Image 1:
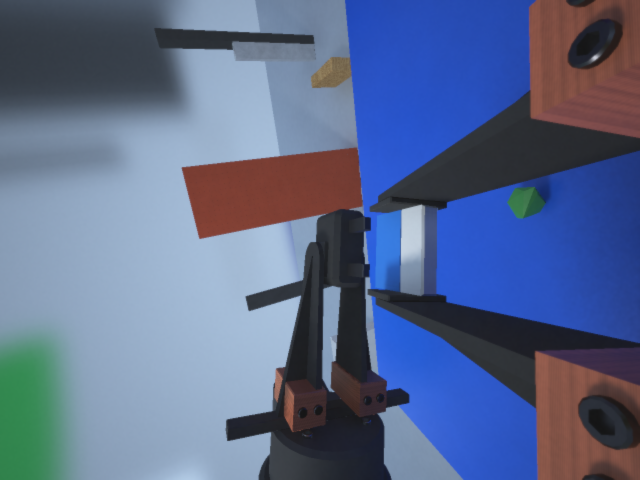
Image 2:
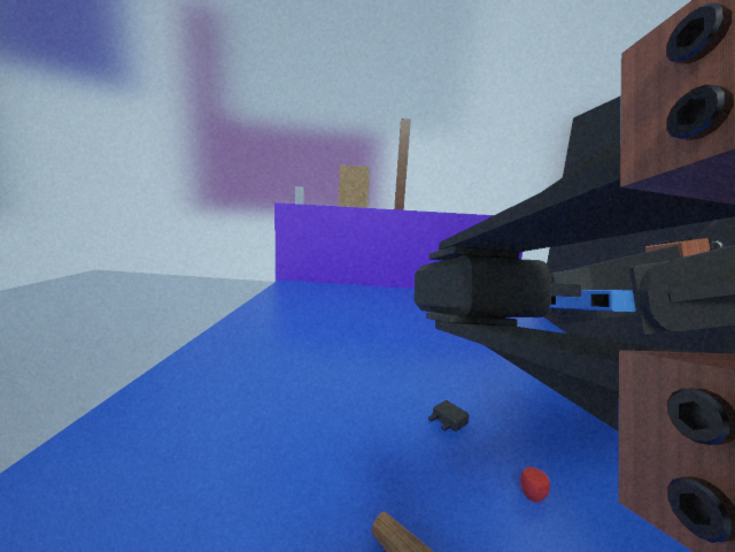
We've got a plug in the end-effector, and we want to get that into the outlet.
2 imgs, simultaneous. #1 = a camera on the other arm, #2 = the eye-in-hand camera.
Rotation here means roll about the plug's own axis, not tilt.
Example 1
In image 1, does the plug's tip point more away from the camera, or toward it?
Toward
